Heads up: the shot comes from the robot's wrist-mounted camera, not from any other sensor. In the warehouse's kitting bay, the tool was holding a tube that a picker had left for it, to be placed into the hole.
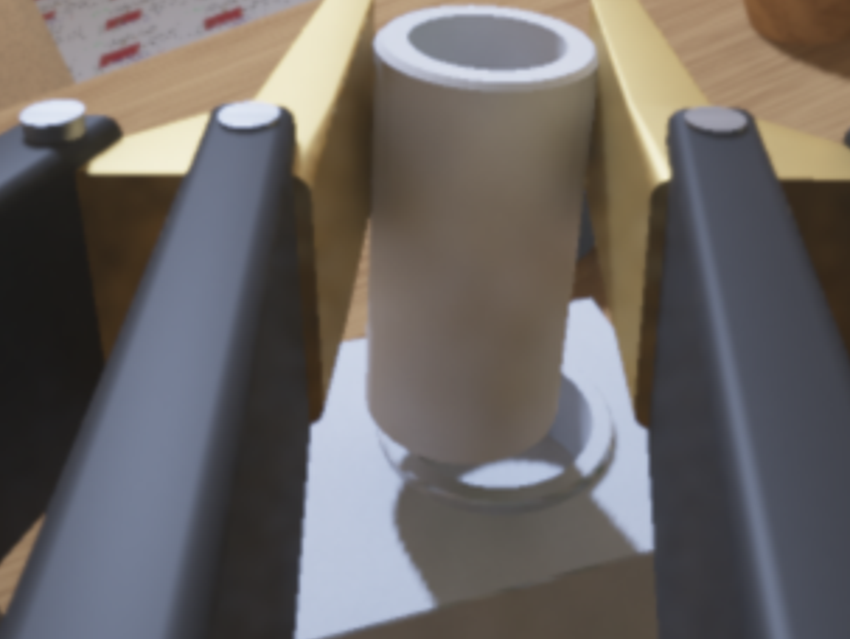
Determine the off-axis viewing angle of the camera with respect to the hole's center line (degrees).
49
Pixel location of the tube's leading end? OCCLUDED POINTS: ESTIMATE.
(461, 392)
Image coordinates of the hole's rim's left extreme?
(398, 407)
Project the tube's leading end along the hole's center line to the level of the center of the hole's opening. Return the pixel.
(459, 449)
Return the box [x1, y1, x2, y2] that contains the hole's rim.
[398, 351, 592, 486]
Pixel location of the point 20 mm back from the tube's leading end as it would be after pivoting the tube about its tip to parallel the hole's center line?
(466, 259)
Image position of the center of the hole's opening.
(495, 412)
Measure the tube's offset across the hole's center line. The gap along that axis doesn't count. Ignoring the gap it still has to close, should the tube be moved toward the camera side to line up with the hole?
No
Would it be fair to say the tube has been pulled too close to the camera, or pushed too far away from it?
pulled
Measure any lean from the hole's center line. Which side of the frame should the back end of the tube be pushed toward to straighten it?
Left
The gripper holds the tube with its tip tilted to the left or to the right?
The tip is tilted to the left.
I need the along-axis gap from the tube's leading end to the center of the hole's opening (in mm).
9.4
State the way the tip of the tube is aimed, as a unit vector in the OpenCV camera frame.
[-0.06, 0.92, 0.38]
